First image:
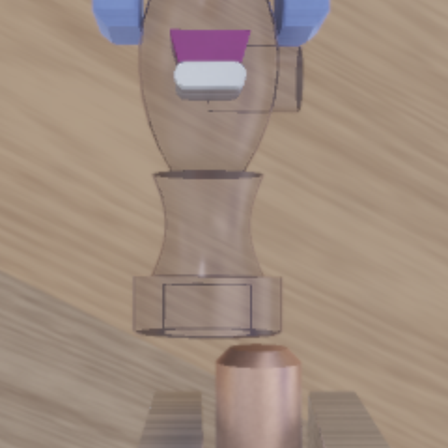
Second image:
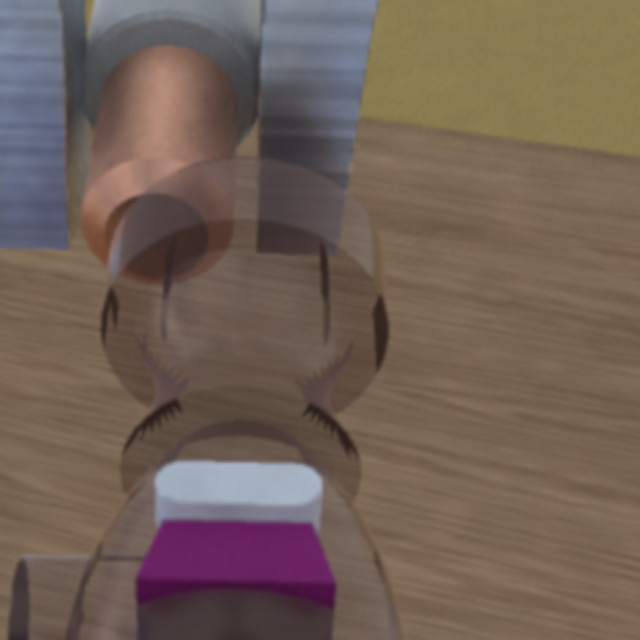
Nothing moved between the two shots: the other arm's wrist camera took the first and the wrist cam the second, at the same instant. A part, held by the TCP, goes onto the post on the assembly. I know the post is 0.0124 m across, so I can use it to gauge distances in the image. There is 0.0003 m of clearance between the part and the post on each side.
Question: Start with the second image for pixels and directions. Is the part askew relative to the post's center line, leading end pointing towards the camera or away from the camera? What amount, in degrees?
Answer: towards, 2°
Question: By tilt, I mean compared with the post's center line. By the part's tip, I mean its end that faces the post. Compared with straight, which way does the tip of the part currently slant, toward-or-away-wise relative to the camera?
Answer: Toward the camera
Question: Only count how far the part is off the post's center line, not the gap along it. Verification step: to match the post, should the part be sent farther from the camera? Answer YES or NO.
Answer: NO
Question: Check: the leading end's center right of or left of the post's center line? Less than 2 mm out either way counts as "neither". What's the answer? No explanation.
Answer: right
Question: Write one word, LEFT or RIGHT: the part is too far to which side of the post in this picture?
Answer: RIGHT
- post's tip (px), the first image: (258, 347)
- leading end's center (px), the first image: (207, 332)
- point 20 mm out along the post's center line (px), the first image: (258, 208)
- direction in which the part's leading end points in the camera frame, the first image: [-0.01, 1.00, -0.06]
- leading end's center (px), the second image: (246, 268)
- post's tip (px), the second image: (156, 237)
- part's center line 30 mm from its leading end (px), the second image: (238, 551)
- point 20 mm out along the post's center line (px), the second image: (139, 398)
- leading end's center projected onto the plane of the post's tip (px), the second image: (247, 253)
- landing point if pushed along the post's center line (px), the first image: (207, 346)
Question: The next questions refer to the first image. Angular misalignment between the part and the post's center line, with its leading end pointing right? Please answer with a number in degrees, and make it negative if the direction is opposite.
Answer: 0
